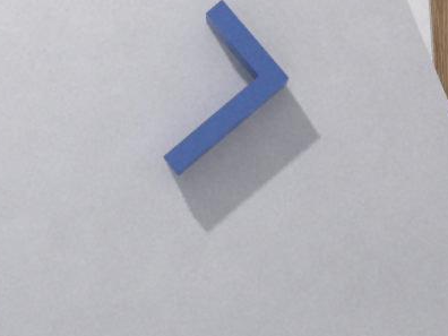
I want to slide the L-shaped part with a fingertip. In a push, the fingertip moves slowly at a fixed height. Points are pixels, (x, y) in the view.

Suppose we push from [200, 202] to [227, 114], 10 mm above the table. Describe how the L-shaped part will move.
It slides, and turns clockwise by about 15° (seen from above).
